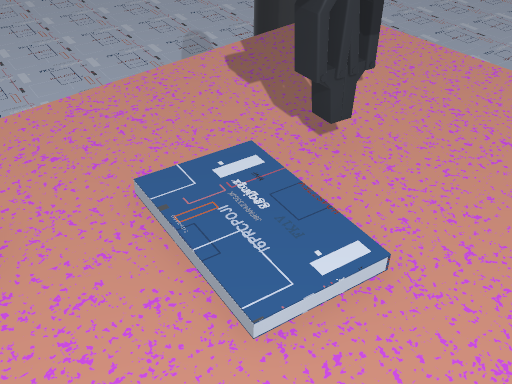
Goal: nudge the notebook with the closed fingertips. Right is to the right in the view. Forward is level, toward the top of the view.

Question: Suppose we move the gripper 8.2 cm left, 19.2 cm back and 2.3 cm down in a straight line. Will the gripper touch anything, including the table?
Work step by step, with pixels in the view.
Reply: Path of the gripper's tip: [331, 114] to [187, 367]
Height above the table: 2.2 cm to -0.1 cm
After 9.1 cm, a finger hits the notebook at [262, 193].
Answer: Yes
